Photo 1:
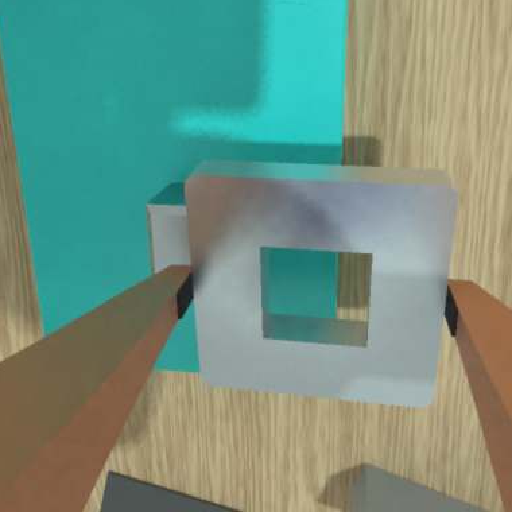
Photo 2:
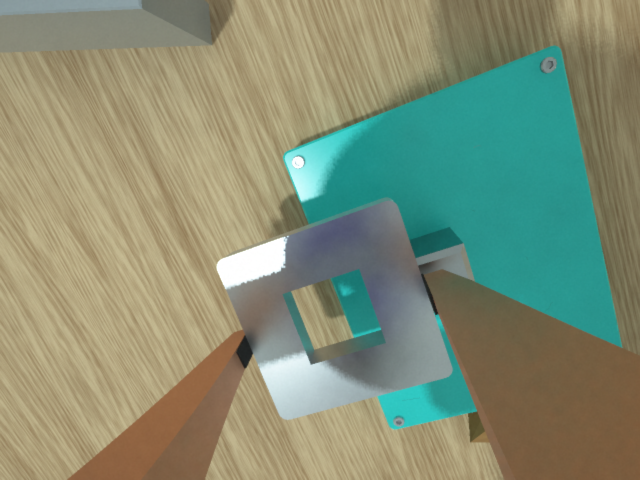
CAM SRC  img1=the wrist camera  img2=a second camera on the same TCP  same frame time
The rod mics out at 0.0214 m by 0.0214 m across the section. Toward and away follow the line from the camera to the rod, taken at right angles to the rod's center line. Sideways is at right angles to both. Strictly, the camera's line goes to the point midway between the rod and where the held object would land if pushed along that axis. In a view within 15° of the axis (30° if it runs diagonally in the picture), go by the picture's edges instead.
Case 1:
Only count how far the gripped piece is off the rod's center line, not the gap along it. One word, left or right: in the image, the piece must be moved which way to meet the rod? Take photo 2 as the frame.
right
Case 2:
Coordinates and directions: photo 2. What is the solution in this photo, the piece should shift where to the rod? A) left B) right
B
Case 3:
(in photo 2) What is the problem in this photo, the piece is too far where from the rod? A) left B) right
A
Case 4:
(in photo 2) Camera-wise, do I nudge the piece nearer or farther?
nearer
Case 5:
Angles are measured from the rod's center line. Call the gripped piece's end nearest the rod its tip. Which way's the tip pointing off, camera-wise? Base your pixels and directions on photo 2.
Away from the camera.
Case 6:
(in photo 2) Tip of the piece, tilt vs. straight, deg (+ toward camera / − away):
-5°
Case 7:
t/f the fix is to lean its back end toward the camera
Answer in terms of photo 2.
false
